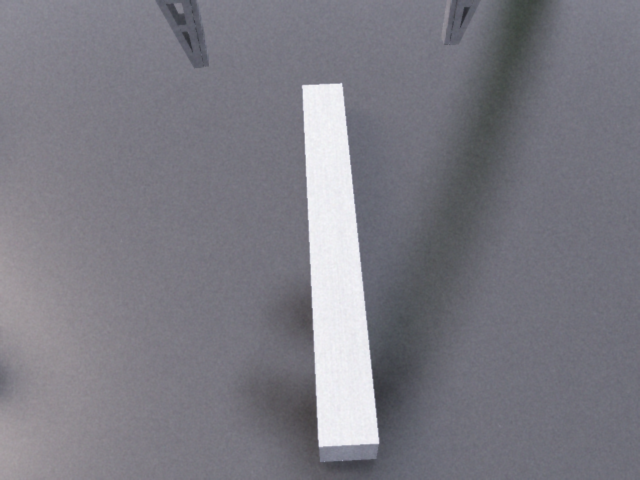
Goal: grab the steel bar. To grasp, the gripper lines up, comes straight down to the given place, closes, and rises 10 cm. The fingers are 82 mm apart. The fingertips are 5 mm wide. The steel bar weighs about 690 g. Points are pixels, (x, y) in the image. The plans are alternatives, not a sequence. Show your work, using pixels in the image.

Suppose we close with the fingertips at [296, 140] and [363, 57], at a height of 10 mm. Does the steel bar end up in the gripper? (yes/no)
Way in: clear.
The fingers overlap it by 9 mm from their tips.
They meet a corner or a slope.
That's too steep for friction to hold.
Answer: no

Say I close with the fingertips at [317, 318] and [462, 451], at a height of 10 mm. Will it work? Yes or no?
Way in: a finger hits the steel bar at [313, 310].
Answer: No

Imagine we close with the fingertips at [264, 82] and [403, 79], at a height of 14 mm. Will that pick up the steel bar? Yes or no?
Way in: clear.
Between the pads: nothing. They close 5 mm to the side of it.
Answer: No

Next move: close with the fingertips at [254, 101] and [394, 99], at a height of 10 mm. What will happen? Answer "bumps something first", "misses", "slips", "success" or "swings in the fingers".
Way in: clear.
The fingers overlap it by 9 mm from their tips.
Width at the pads: 22 mm
Once gripped, the pads press on it head-on.
Weight: about 690 g
Center of mass: [332, 239], 101 mm horizontally from the middle of where it's gripped
That's more twist than the pads can resist.
Answer: swings in the fingers

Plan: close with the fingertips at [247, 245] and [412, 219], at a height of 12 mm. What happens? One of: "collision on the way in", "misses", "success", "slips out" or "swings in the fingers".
Way in: clear.
The fingers overlap it by 7 mm from their tips.
Width at the pads: 22 mm
Once gripped, the pads press on it about 10° from head-on.
Weight: about 690 g
Center of mass: [332, 239], 3 mm horizontally from the middle of where it's gripped
The pads can hold that.
Answer: success
